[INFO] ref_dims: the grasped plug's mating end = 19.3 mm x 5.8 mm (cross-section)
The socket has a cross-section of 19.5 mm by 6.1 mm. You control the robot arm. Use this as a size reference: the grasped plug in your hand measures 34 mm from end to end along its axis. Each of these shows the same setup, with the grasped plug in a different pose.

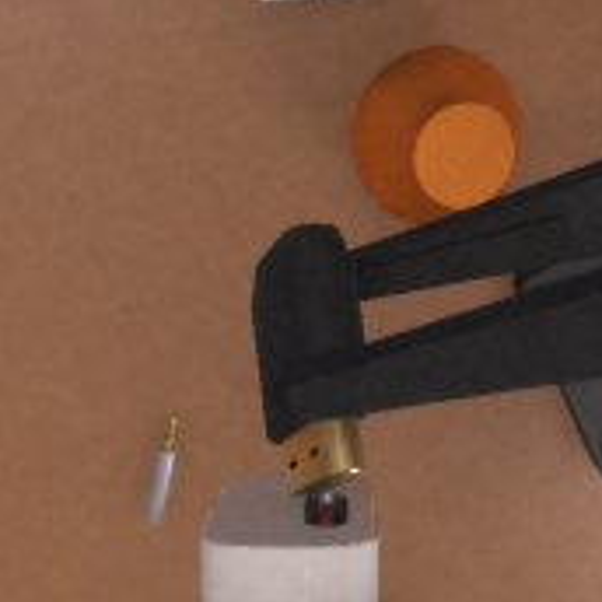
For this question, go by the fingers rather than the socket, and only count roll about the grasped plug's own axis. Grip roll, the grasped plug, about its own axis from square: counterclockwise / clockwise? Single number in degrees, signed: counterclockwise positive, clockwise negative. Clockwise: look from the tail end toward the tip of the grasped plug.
28

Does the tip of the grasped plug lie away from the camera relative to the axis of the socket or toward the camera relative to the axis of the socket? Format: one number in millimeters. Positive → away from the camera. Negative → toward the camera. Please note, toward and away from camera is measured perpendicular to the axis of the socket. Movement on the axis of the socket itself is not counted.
0.0

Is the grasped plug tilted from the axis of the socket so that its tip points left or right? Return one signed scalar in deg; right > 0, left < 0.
7
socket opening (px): (326, 509)
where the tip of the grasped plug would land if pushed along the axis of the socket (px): (326, 509)

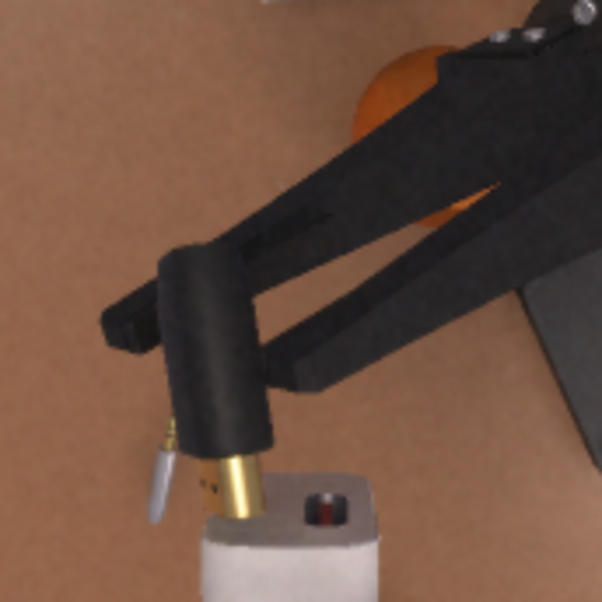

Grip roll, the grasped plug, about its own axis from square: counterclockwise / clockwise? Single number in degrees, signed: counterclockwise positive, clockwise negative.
-29

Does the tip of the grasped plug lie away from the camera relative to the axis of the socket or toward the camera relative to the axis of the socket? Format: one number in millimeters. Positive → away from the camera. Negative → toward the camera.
-6.1

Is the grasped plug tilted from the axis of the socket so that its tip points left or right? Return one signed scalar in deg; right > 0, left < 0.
8
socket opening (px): (326, 509)
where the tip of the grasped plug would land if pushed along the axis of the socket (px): (234, 520)

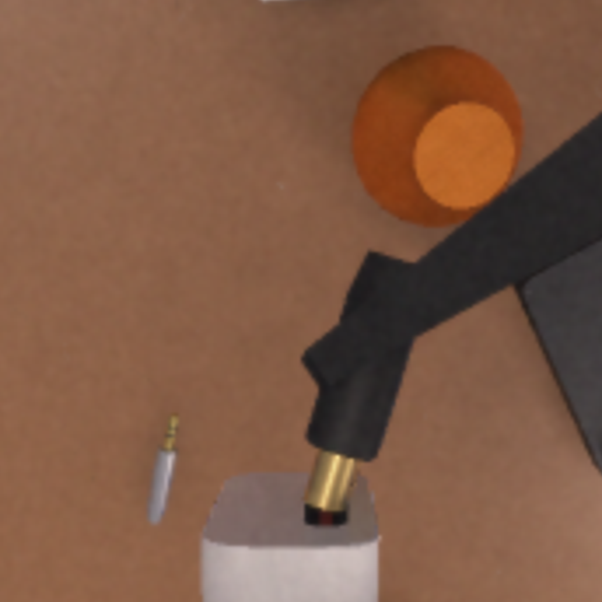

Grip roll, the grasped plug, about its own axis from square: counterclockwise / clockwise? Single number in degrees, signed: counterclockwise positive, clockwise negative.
8

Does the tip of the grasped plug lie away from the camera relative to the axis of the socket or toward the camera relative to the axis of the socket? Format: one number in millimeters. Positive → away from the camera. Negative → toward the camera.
2.2

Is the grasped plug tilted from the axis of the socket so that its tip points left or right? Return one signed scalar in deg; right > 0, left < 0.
-16
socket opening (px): (326, 509)
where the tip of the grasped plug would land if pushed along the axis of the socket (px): (328, 505)

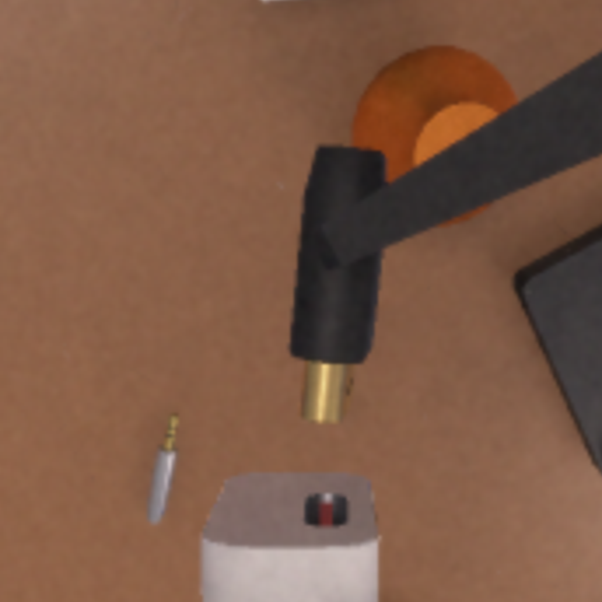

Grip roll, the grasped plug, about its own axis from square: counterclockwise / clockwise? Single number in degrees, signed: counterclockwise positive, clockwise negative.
-5

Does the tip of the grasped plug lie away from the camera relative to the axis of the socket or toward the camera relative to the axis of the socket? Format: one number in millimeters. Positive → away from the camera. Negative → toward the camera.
0.0

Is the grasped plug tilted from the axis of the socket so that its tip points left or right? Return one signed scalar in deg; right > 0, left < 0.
-6
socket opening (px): (326, 509)
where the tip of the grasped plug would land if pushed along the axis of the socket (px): (326, 509)

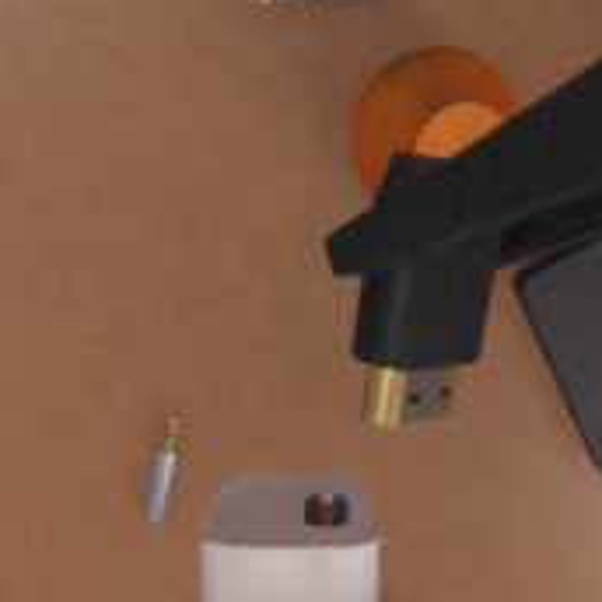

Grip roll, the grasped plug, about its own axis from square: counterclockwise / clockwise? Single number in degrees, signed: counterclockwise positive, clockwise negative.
0

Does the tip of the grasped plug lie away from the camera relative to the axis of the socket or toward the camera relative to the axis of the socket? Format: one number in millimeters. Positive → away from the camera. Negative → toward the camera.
0.5

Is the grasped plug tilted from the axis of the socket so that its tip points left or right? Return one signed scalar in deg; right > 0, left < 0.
-8
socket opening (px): (326, 509)
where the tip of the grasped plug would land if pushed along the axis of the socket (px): (405, 508)
